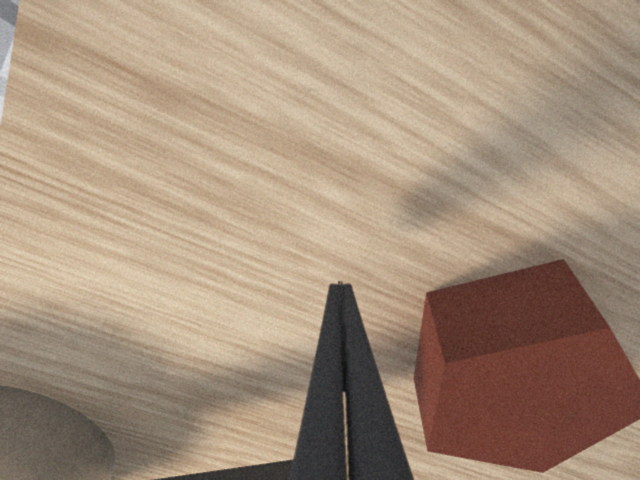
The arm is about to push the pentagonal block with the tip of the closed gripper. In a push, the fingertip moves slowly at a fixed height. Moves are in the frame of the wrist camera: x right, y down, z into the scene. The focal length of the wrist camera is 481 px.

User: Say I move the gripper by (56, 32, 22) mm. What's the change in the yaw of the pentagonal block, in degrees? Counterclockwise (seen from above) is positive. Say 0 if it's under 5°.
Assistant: 0

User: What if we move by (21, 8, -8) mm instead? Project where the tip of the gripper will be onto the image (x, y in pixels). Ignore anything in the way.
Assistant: (406, 323)

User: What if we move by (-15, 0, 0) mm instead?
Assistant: (297, 296)

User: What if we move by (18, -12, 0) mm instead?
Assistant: (392, 261)
